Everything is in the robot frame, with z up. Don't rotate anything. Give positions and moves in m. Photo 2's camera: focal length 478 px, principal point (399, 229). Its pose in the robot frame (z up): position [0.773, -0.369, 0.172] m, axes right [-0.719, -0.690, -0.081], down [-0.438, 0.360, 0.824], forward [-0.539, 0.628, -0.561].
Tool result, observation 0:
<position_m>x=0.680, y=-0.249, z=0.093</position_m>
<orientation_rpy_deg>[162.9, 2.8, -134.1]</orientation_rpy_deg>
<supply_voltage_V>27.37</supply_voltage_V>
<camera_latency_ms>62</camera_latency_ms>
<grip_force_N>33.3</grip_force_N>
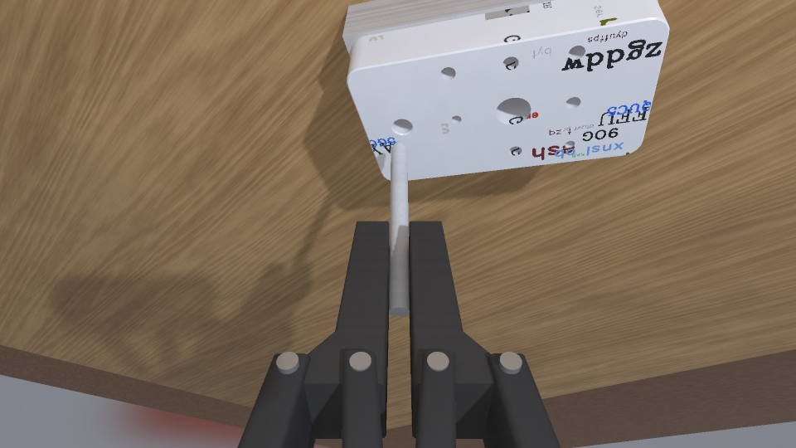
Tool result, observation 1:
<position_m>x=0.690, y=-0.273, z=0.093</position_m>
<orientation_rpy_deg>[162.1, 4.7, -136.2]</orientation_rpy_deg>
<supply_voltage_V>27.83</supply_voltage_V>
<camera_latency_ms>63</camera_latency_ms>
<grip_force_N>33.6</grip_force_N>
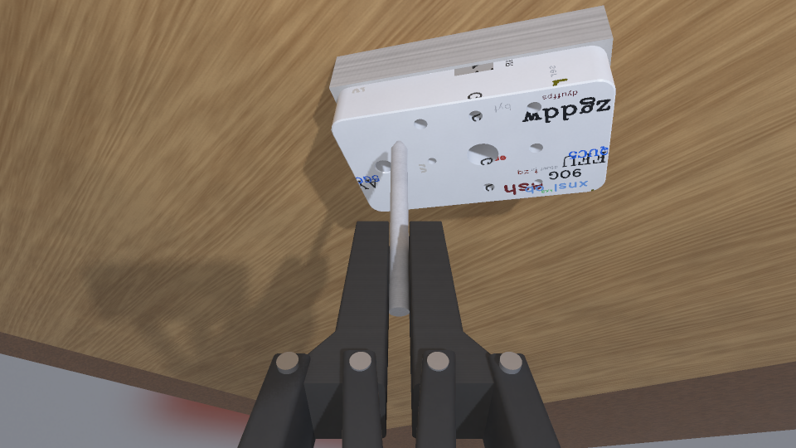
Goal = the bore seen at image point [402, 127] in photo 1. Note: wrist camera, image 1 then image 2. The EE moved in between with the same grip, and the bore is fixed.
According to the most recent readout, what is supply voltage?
27.83 V
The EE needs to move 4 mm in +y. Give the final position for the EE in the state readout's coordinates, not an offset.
x=0.690, y=-0.269, z=0.093
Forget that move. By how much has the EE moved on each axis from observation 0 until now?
x=0.010, y=-0.024, z=0.000
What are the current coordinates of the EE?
x=0.690, y=-0.273, z=0.093
